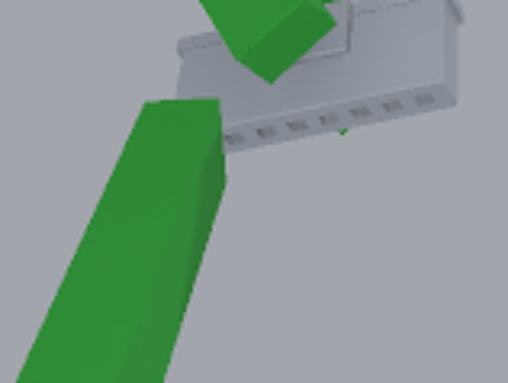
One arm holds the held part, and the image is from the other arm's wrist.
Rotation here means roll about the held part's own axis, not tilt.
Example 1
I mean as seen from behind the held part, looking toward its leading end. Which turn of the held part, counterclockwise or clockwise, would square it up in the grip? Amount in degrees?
Clockwise, 11 deg
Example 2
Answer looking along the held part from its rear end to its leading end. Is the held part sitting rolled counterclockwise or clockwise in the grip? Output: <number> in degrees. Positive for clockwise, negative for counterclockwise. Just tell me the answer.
-11
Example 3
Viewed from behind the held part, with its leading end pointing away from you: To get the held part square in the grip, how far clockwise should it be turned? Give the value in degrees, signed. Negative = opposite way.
11
